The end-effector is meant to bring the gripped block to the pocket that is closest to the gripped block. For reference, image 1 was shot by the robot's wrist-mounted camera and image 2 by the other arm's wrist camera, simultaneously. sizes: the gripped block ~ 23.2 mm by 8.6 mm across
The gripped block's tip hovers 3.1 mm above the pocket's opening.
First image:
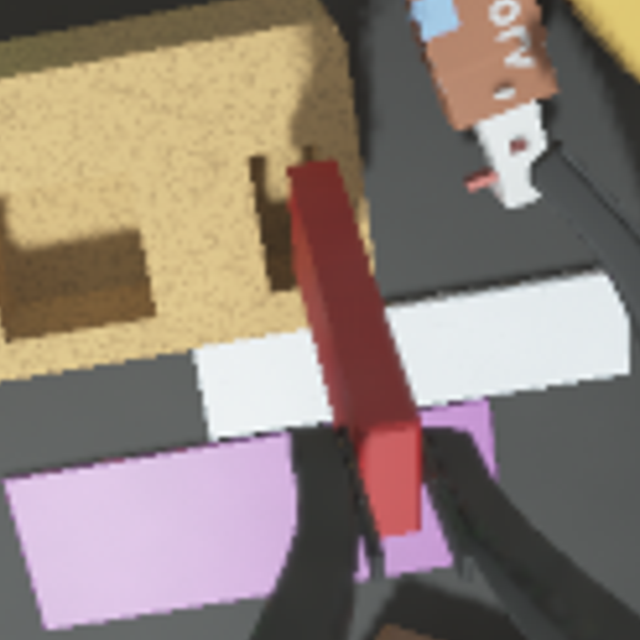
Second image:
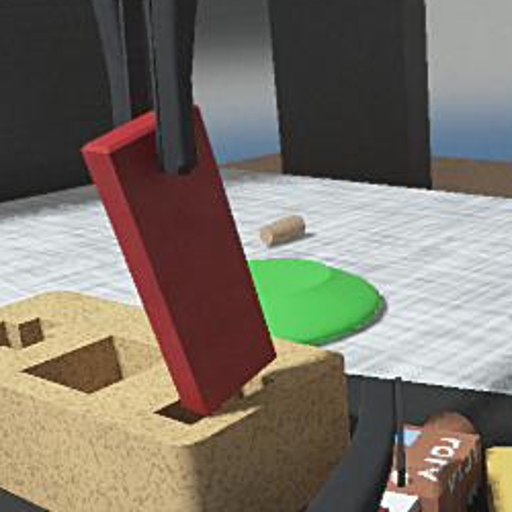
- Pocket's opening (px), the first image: (293, 220)
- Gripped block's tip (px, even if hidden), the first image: (313, 212)
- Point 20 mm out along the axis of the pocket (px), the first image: (305, 263)
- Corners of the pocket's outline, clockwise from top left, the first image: (246, 156), (317, 143), (337, 282), (269, 294)
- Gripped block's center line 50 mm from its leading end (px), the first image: (370, 410)
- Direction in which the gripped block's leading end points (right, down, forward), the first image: [-0.07, -0.62, 0.78]
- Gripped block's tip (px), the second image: (232, 383)
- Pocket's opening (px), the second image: (216, 396)
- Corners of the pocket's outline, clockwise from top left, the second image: (152, 412), (238, 370), (275, 380), (190, 425)
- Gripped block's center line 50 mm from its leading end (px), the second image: (164, 191)
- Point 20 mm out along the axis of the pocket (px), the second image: (206, 315)
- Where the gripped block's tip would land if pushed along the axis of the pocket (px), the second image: (233, 396)
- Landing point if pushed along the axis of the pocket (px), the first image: (311, 206)

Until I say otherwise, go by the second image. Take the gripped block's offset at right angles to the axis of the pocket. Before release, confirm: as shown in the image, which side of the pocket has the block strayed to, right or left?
Right

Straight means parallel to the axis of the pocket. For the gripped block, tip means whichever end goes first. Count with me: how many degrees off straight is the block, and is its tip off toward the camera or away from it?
11 degrees, away from the camera.

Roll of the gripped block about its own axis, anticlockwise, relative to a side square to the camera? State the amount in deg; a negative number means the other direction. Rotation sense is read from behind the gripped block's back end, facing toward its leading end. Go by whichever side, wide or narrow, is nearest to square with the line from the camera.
34

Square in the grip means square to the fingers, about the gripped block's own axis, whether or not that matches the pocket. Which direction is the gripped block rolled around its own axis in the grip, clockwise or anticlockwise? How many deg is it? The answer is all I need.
Anticlockwise, 7°

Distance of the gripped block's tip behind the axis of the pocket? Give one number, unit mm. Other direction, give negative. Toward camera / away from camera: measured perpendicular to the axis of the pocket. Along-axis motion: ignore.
-1.4

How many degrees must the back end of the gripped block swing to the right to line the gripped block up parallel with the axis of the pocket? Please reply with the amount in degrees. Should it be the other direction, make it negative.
11

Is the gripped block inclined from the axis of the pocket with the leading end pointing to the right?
Yes

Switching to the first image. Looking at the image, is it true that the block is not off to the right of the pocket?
No

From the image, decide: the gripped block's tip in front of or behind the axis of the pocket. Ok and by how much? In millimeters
In front, 1.5 mm

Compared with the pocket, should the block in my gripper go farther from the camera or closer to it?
It should go farther from the camera.
